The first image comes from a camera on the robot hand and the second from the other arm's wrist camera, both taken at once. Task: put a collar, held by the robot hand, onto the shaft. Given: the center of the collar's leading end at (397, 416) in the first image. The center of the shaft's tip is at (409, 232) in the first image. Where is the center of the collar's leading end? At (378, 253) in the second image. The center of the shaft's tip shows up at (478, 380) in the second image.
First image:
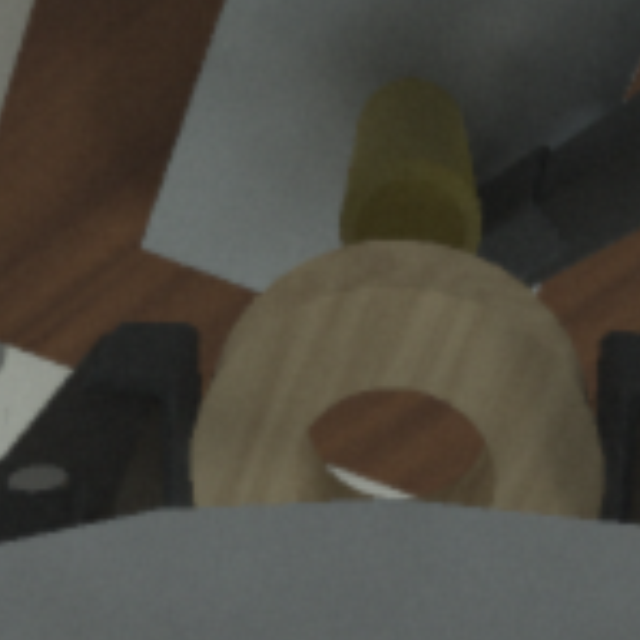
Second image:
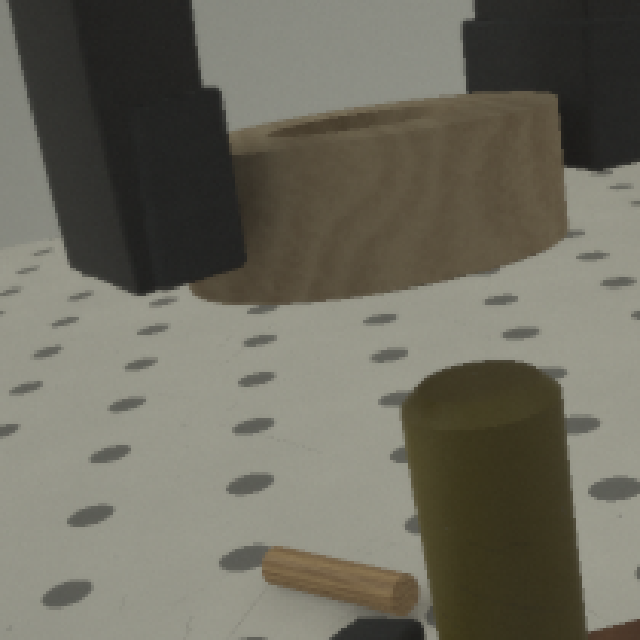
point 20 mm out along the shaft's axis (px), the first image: (409, 285)
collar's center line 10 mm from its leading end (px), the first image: (394, 457)
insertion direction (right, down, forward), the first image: [0.09, -0.30, 0.95]
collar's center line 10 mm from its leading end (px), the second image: (367, 165)
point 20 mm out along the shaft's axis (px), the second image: (456, 189)
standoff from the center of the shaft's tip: 10.9 mm
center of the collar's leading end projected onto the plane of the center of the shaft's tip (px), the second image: (391, 345)
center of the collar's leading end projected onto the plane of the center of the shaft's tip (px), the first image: (398, 380)
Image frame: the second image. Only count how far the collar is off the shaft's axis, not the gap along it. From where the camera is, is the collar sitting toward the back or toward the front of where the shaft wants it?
back
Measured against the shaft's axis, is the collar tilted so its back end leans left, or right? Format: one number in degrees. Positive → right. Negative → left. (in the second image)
0
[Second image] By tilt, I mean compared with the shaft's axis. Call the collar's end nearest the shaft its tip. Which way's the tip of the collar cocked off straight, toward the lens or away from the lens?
Toward
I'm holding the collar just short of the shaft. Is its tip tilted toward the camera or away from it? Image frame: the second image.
Toward the camera.
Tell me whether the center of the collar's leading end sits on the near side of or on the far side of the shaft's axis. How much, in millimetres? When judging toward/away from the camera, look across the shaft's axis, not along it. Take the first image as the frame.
18.8 mm to the far side
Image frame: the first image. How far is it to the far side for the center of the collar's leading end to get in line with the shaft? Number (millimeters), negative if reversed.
-18.8
